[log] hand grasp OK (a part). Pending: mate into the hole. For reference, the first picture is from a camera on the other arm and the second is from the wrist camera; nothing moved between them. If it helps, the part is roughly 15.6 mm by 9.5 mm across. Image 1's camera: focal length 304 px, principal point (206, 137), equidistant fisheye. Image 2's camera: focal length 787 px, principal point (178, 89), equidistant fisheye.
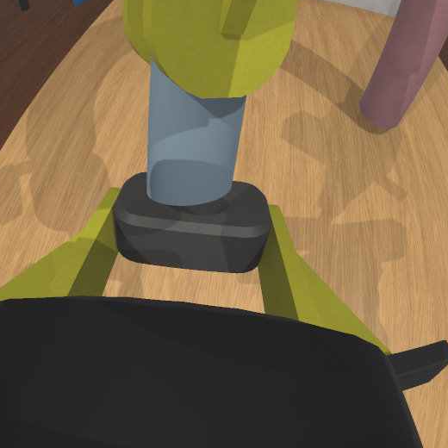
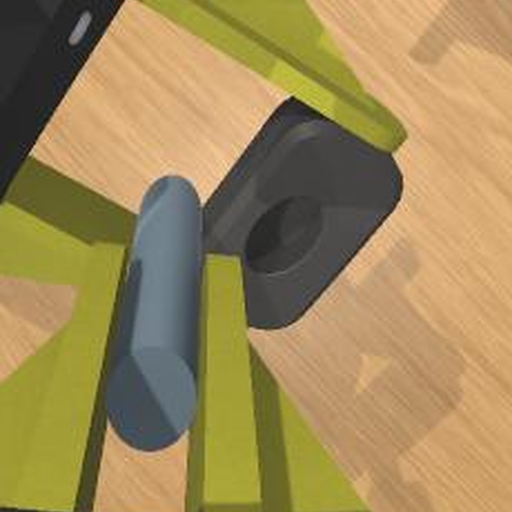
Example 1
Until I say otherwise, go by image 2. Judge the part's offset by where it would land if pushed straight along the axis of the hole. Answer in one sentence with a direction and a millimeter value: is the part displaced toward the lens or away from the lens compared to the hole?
It is displaced 15.5 mm toward the lens.

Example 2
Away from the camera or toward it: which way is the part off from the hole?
toward

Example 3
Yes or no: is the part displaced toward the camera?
Yes

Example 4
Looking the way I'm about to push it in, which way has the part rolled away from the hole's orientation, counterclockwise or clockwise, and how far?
Counterclockwise, 27.2°.

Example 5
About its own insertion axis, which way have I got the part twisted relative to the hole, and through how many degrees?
Counterclockwise, through 27.2 degrees.

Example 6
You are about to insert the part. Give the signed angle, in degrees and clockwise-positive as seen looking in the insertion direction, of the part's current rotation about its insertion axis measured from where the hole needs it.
-27.2°

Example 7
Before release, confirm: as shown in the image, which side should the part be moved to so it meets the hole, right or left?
Right

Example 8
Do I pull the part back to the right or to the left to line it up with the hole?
right
